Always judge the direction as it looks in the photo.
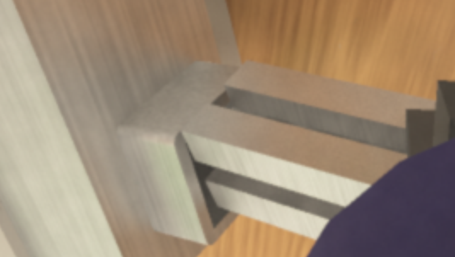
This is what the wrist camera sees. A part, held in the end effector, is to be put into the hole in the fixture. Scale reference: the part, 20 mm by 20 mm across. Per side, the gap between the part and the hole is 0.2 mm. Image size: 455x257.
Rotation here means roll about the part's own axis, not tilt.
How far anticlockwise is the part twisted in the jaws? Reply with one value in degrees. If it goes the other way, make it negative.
25

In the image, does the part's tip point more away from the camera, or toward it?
Away
